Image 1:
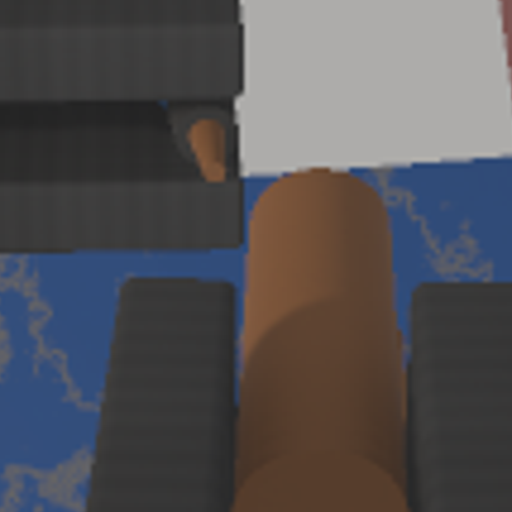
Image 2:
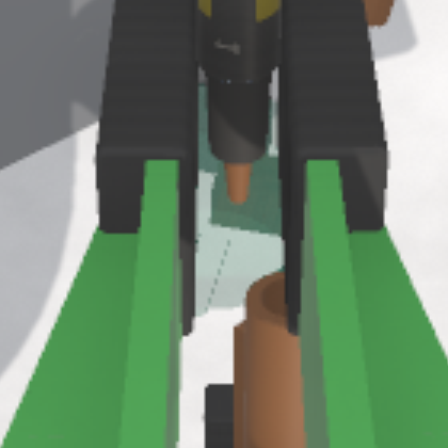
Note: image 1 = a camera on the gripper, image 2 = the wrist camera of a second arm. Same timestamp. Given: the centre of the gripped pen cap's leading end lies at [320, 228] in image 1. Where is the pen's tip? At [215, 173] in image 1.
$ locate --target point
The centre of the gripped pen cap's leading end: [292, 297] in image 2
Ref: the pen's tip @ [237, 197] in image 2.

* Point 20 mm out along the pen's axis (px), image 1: [237, 279]
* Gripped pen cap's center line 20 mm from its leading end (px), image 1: [320, 357]
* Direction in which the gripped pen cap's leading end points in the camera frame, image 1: [-0.01, -0.32, 0.95]
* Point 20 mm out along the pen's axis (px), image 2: [236, 312]
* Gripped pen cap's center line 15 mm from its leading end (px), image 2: [289, 381]
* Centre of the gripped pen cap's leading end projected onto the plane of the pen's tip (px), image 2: [298, 159]
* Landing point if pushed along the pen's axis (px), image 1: [283, 103]
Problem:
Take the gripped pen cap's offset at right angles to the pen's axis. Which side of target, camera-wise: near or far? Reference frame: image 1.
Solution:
Near.
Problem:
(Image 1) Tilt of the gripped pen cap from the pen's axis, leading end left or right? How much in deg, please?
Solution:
8 degrees right
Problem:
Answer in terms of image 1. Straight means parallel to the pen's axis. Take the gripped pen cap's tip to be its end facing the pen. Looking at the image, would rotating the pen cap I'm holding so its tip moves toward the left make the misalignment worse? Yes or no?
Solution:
No
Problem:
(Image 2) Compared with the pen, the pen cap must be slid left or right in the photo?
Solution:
Left
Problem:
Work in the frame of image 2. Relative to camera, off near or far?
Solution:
Far
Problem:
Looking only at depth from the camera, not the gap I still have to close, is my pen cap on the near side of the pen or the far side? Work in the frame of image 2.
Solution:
It's on the far side.
